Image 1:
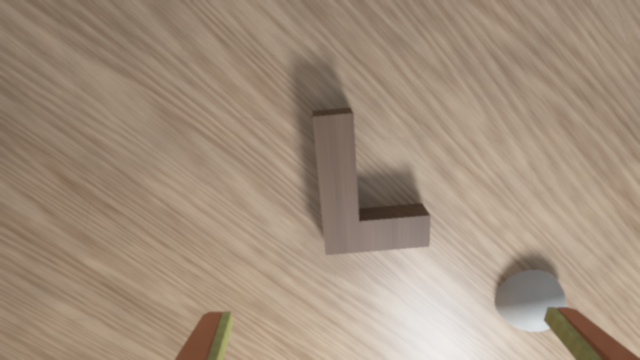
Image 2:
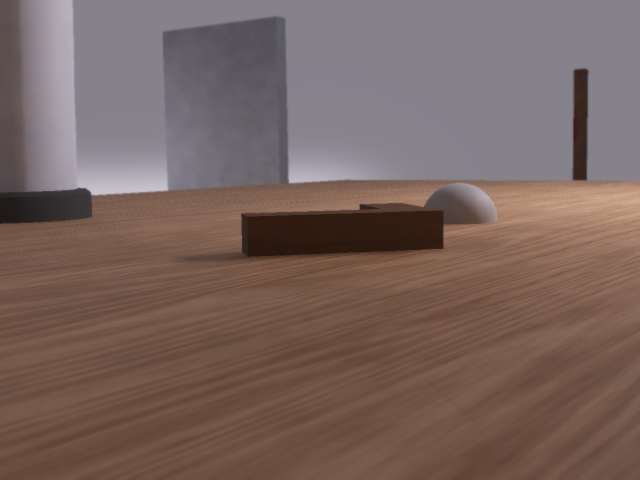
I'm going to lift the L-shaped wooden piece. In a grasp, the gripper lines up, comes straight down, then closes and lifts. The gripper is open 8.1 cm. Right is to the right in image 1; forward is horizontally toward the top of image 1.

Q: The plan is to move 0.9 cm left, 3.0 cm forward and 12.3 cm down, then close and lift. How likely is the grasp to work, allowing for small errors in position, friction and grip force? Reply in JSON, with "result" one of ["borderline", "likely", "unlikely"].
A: {"result": "borderline"}
